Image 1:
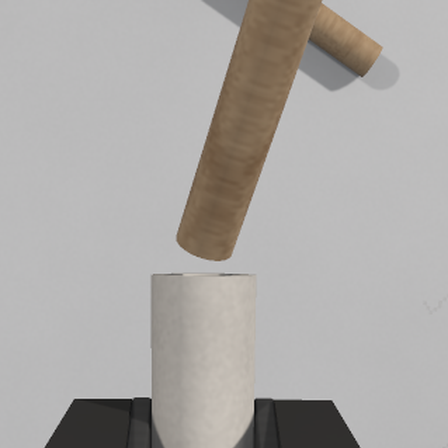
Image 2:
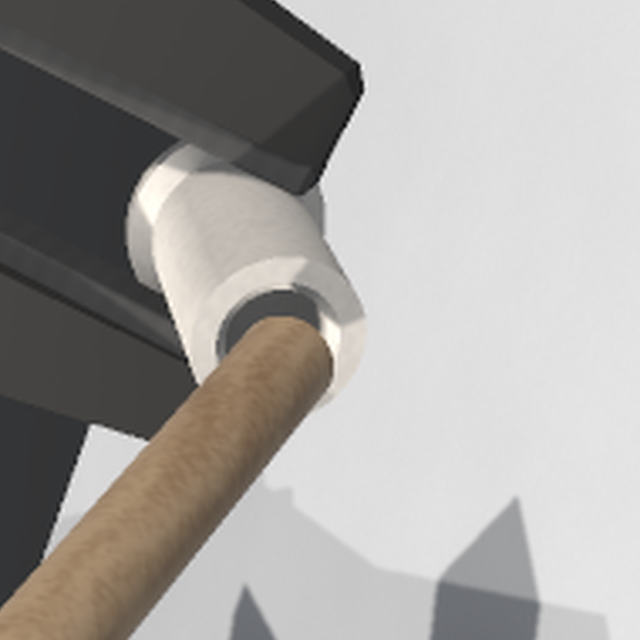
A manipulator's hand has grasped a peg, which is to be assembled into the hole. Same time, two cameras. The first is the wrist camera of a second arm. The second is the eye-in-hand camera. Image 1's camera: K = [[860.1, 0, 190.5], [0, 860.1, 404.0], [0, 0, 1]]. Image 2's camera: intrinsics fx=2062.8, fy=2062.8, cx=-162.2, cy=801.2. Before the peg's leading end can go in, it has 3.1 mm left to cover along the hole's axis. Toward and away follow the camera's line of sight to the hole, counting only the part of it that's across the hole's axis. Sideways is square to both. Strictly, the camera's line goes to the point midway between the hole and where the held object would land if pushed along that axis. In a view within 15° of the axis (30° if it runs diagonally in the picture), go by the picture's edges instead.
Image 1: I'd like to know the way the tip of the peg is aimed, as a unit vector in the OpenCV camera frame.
[-0.28, 0.76, 0.59]
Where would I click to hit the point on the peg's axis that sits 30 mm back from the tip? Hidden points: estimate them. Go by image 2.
(78, 608)
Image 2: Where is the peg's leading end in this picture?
(286, 362)
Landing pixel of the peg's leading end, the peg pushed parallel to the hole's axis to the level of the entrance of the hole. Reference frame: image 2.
(277, 343)
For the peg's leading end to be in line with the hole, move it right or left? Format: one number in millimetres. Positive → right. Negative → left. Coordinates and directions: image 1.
0.0
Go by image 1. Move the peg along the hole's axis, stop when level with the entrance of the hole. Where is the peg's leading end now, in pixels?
(203, 274)
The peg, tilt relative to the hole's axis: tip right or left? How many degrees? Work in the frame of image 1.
Left, 16°
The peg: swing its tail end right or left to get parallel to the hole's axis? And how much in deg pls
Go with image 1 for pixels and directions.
Left, 16°
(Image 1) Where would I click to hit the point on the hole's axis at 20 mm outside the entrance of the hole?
(204, 77)
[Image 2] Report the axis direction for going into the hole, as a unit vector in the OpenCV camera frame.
[0.00, -0.57, 0.82]
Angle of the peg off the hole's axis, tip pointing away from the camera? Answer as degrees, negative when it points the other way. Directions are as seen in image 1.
27
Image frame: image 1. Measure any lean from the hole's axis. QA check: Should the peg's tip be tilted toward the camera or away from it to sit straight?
The tip should be tilted 27° toward the camera.
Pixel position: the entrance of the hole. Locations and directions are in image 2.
(277, 342)
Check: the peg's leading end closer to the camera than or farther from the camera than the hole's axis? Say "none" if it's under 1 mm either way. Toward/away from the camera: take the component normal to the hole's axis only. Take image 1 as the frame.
none
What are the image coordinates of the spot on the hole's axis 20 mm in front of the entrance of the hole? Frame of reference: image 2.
(340, 479)
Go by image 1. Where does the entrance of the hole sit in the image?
(203, 274)
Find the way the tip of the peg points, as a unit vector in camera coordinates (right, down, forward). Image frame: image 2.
[0.51, -0.58, 0.64]
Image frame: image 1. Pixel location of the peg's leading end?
(204, 245)
